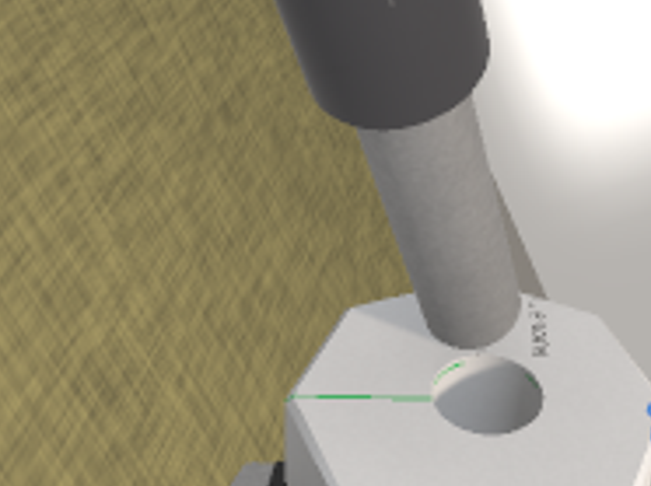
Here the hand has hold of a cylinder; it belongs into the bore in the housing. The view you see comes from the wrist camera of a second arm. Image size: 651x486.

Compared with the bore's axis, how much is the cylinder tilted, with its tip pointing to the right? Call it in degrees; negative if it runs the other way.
12
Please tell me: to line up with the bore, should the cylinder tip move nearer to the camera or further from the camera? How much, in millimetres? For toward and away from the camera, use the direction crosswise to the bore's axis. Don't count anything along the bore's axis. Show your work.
Tip at (472,306), bore at (487,393)
Gap along the axis ≈ 2.3 mm
Pushed straight in, it lands at (470,320)
Its miss has a component of 70.4 px further from the camera
Scale that way ≈ 5.86 px/mm
Offset = 70.4 / 5.86 = 12.0 mm
=> 12.0 mm nearer
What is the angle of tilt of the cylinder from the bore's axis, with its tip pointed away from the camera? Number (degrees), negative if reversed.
17
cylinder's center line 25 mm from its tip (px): (434,181)
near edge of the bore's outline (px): (483,434)
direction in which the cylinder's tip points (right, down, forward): [0.13, 0.51, 0.85]
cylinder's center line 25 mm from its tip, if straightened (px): (491,134)
